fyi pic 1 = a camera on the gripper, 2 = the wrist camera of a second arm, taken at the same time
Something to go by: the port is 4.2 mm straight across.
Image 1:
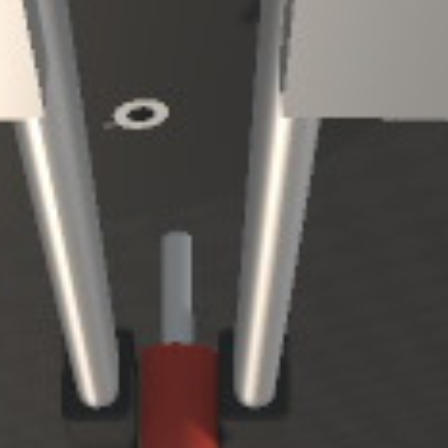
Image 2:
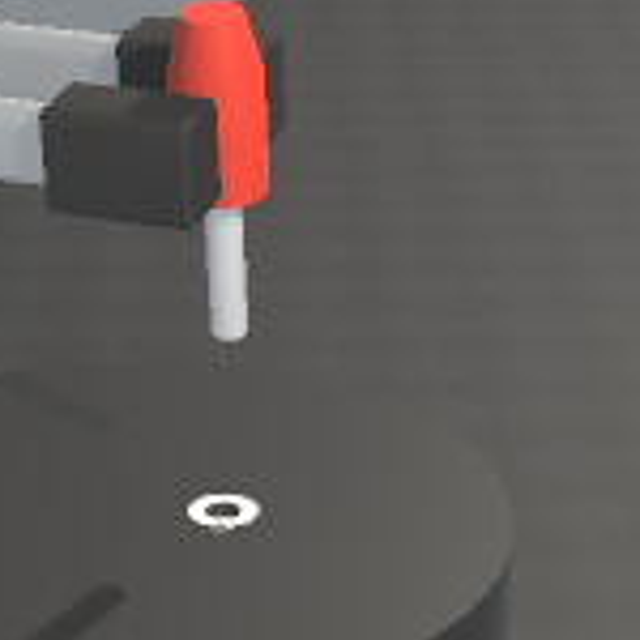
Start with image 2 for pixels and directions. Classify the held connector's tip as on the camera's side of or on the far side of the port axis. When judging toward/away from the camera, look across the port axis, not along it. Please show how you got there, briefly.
Image 2: leading end at (230,335), port at (223,510)
Image 1: leading end at (177,234), port at (141,114)
Let g be the gap along the axis, d the offset away from image 2's camera, and s the offset to the right in image 2
s ≈ 0.9 mm
In image 2 it looks 19.2 mm out along the axis: 0.89 g + 0.46 d = 19.2
In image 1 it looks 2.9 mm across the axis (right is positive): 0.93 d + 0.36 s = 2.9
Solving: g = 20.1 mm, d = 2.8 mm
So: Far side

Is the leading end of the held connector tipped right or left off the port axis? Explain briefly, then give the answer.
Leading end at (230,335)
30 mm back along its center line: (215,85)
If it were straight, that would be at (228,74)
The difference has a component of 12.8 px left
At about 9.5 px/mm, that's 12.8 / 9.5 = 1.3 mm
Its tail end leans asin(1.3 / 30) = 2° that way, so its leading end points right
So: Right

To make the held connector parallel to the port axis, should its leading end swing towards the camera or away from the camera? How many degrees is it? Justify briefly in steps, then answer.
Leading end at (230,335)
30 mm back along its center line: (215,85)
If it were straight, that would be at (228,74)
The difference has a component of 8.7 px towards the camera
At about 2.81 px/mm, that's 8.7 / 2.81 = 3.1 mm
Its tail end leans asin(3.1 / 30) = 6° that way, so its leading end points away from the camera
So: Towards, 6 degrees
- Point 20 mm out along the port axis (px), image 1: (156,237)
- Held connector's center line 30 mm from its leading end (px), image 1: (177,442)
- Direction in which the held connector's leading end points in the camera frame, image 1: [0.01, -0.97, 0.25]
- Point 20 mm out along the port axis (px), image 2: (222,346)
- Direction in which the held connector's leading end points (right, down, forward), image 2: [0.03, 0.89, 0.45]
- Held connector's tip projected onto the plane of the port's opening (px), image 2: (230,499)
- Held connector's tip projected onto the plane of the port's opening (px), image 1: (161,111)

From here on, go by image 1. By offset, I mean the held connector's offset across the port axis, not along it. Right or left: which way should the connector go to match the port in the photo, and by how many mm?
Left, 2.9 mm

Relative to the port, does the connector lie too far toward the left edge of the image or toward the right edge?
It lies too far toward the right edge.
